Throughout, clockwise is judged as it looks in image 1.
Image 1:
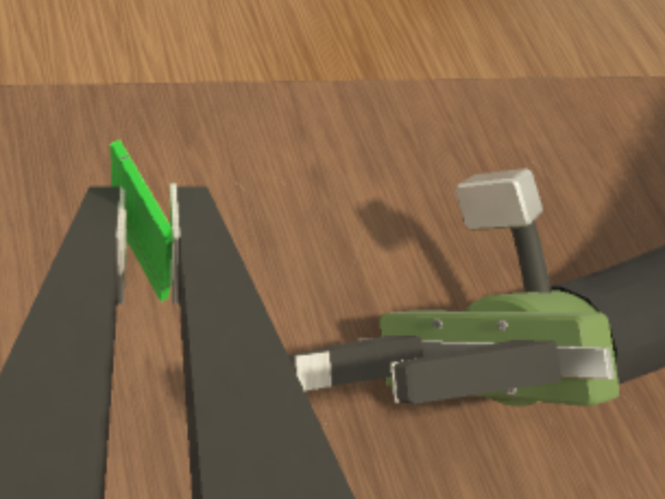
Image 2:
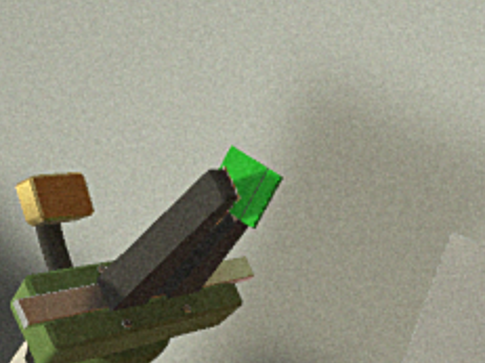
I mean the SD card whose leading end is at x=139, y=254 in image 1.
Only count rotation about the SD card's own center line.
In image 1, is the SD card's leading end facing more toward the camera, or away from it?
Away

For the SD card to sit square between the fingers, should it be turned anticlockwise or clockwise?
Clockwise

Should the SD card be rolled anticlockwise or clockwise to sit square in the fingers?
Clockwise
